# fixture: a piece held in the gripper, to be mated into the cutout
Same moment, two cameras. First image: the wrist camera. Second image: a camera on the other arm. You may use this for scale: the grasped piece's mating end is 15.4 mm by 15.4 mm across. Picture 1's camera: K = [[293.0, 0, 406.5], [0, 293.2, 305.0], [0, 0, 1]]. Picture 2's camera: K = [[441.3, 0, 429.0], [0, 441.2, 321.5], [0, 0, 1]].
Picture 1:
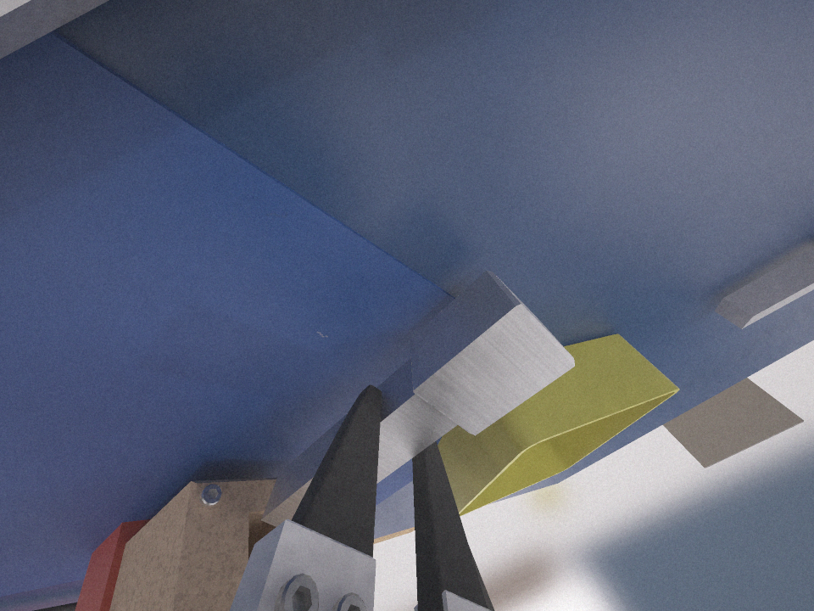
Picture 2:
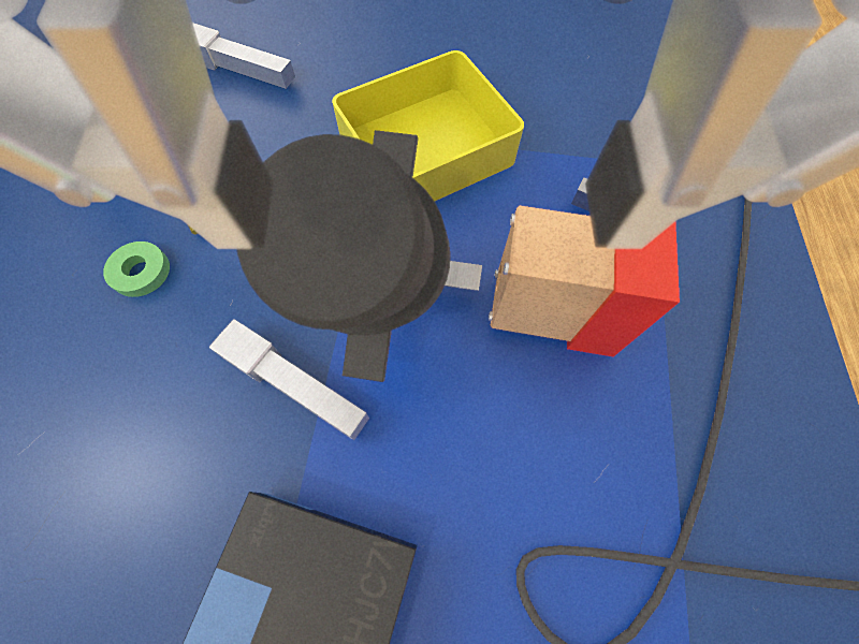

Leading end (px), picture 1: (290, 504)
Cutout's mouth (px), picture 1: (271, 535)
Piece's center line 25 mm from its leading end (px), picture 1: (335, 467)
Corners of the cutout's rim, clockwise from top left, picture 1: (248, 512), (290, 507), (293, 559), (248, 571)
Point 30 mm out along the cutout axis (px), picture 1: (326, 495)
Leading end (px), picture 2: (480, 278)
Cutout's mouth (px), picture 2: (499, 277)
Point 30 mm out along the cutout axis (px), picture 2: (451, 269)
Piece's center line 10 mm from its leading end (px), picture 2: (464, 276)
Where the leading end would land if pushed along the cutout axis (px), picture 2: (497, 281)
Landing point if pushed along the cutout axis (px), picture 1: (271, 518)
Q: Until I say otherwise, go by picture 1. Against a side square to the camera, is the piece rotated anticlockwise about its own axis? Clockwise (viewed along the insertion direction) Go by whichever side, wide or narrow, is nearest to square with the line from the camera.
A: Yes
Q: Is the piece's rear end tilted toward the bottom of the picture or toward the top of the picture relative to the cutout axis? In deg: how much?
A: 1° up
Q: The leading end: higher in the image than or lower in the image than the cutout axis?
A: Higher
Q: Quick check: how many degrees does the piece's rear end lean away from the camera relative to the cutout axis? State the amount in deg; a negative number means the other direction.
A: -1
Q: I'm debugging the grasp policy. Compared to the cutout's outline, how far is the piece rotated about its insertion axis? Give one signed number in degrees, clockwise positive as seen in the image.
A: 27°
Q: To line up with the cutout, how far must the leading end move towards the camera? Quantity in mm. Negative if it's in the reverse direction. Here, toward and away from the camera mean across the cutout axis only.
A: 2.1
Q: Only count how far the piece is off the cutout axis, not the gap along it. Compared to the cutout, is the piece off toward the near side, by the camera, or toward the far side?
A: Toward the far side, 2.1 mm.
